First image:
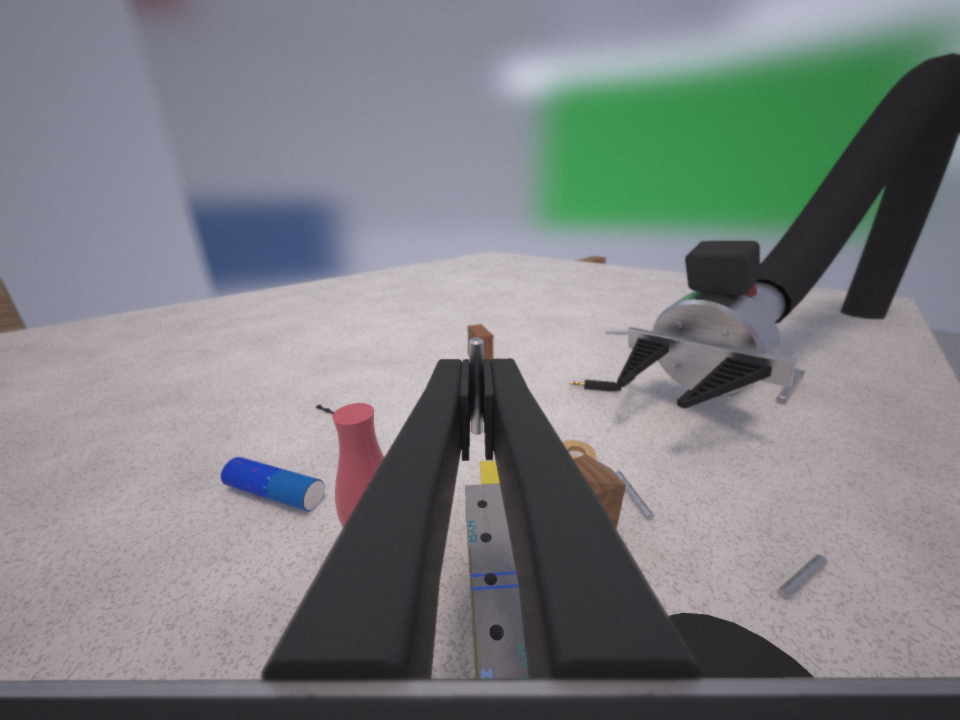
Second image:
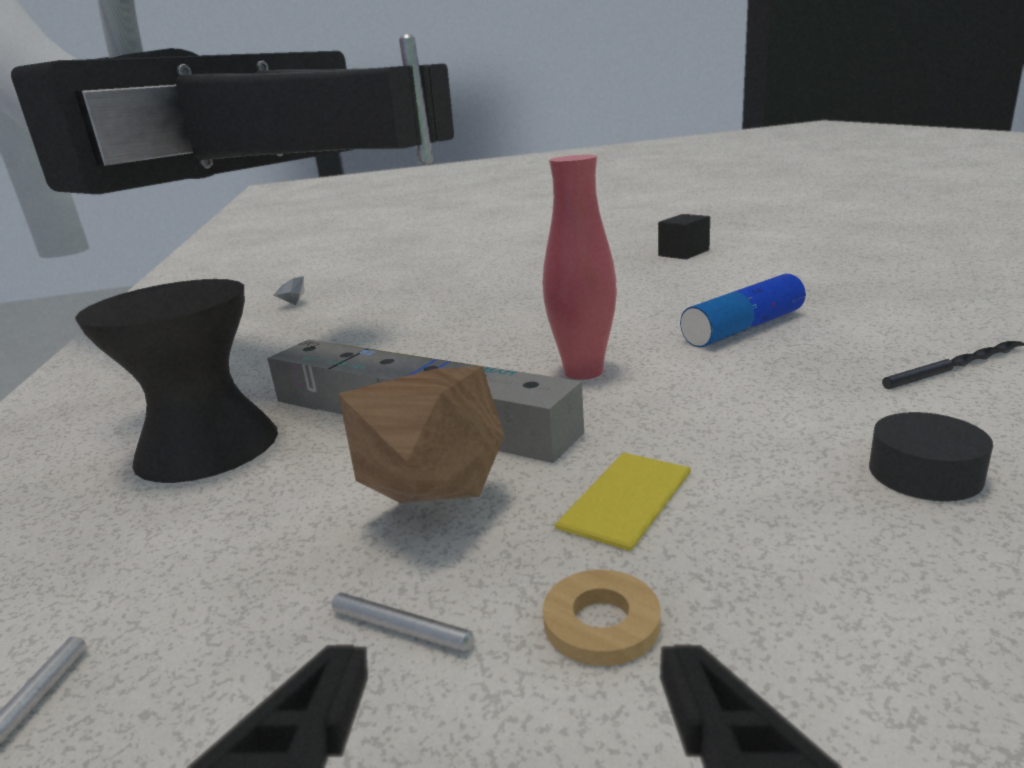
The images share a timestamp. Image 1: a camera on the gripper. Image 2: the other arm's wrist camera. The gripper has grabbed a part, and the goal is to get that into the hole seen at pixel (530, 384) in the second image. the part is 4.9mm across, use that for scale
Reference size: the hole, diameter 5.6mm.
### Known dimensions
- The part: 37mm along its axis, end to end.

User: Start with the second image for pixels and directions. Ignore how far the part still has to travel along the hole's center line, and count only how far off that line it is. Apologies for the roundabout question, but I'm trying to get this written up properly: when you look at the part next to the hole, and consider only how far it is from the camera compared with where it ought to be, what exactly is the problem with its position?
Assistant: It's too far from the camera

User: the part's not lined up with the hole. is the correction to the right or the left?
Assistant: to the right

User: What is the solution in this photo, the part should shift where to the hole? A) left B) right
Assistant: B
